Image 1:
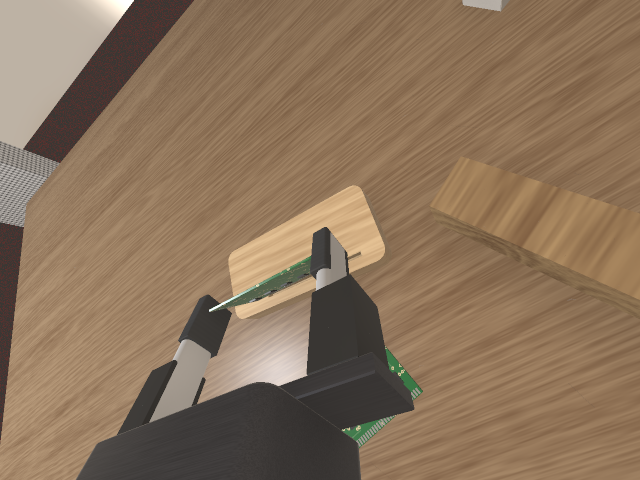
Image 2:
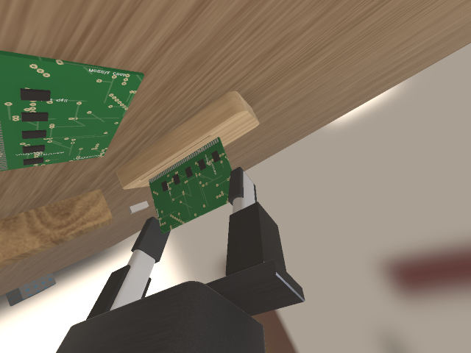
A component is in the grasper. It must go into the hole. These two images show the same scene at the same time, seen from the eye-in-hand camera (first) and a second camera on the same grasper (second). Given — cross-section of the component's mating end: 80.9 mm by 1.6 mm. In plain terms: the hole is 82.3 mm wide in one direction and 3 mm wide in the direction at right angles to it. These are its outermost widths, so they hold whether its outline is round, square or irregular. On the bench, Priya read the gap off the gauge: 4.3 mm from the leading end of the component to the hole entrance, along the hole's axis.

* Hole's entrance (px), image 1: (311,275)
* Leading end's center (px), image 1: (300,278)
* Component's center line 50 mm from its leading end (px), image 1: (261,284)
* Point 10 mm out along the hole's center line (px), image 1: (304,273)
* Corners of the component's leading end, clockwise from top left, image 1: (259,297), (345,254), (346,256), (260,299)
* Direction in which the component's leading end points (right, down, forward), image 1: [0.38, 0.06, 0.92]
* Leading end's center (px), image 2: (181,160)
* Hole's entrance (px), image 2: (172,159)
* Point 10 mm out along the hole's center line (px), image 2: (177,170)
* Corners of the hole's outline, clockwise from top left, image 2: (139,180), (209,135), (210,136), (141,180)
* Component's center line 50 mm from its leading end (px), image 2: (198,215)
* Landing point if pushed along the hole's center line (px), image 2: (179,155)
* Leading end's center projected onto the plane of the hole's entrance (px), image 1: (303,279)
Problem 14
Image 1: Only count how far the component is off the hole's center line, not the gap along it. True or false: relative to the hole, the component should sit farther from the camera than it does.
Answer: False
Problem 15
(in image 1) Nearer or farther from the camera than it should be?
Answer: farther
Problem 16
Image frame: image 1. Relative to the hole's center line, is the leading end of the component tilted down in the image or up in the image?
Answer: Up
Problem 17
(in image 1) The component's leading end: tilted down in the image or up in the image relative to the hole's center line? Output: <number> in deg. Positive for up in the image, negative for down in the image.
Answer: 9
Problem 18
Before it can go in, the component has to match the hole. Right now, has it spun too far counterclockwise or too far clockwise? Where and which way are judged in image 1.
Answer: counterclockwise
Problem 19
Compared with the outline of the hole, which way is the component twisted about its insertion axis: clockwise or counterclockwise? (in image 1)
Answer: It's twisted counterclockwise.
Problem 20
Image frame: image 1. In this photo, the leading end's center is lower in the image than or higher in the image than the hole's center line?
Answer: Lower
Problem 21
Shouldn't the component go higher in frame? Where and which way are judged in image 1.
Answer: Yes
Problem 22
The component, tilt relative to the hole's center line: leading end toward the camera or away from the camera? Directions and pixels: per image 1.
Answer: Away
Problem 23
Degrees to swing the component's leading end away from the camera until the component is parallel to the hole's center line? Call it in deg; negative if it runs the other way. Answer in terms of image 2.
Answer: -10
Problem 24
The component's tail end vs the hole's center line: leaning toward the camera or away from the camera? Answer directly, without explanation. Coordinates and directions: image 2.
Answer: Toward
